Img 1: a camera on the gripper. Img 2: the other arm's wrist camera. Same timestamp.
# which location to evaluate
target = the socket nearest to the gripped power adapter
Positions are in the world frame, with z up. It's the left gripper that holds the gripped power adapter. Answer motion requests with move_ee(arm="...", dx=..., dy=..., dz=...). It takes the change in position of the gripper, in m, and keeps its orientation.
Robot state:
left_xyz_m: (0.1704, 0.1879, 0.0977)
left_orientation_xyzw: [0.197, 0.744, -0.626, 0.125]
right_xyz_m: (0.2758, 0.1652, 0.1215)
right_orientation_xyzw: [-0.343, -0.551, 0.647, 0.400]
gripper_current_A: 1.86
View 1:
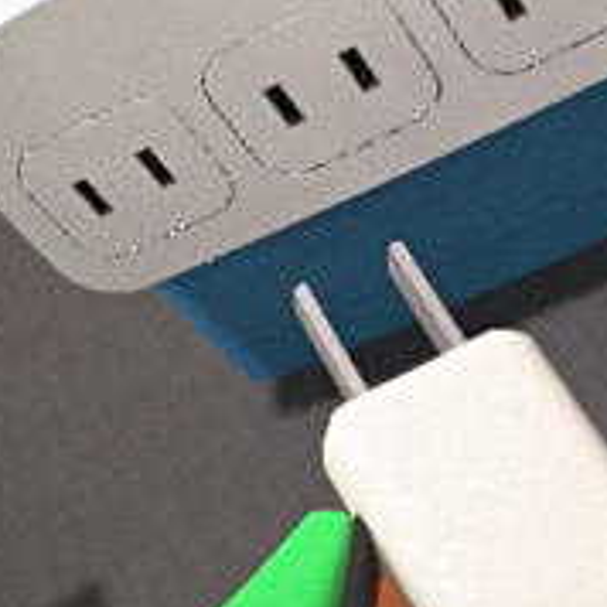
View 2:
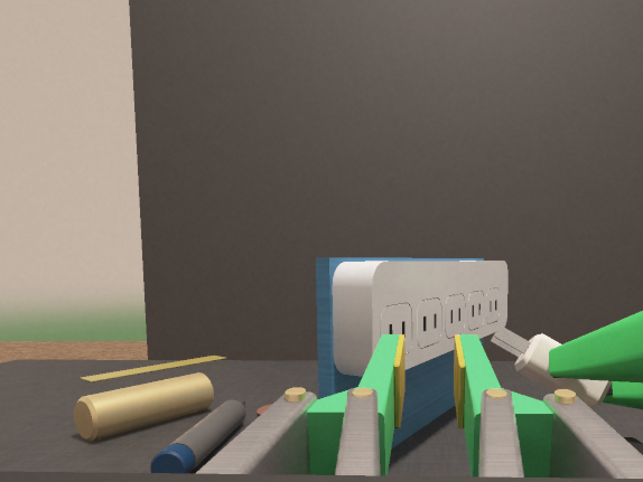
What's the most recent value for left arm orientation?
[0.197, 0.744, -0.626, 0.125]
